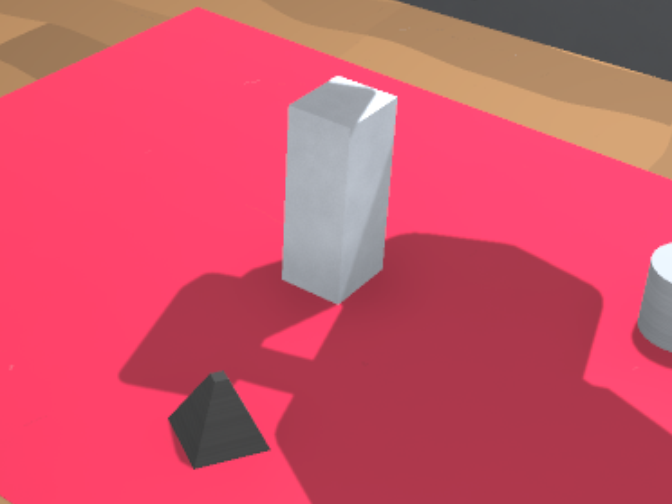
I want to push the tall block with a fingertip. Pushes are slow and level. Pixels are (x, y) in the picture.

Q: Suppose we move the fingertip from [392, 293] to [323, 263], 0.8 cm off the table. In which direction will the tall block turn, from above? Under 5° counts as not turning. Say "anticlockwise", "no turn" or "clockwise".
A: clockwise
